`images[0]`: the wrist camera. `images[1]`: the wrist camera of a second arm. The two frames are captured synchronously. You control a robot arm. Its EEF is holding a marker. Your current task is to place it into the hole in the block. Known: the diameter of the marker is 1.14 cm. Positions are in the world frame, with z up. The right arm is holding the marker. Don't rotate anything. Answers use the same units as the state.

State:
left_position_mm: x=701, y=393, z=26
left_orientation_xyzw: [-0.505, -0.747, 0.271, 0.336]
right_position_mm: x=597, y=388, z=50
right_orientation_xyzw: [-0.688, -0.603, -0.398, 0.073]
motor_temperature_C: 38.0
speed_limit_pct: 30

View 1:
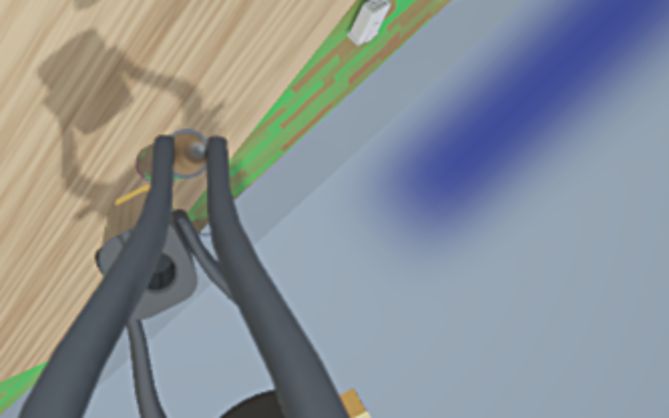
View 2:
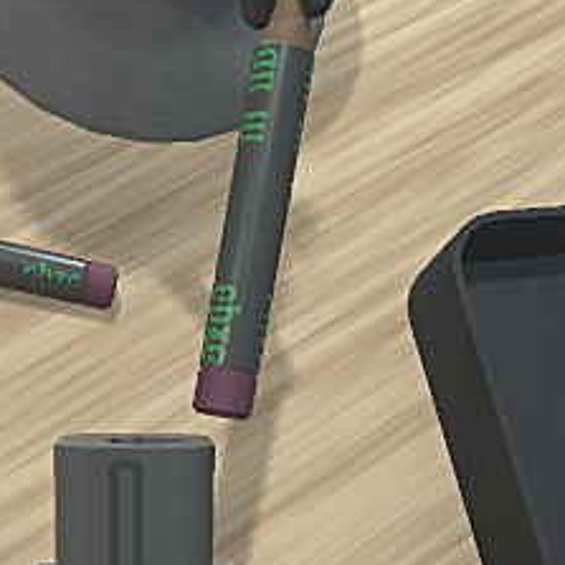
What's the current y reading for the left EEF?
393
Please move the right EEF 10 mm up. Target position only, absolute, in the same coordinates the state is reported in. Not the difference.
x=597, y=388, z=60
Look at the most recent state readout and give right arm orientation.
[-0.688, -0.603, -0.398, 0.073]
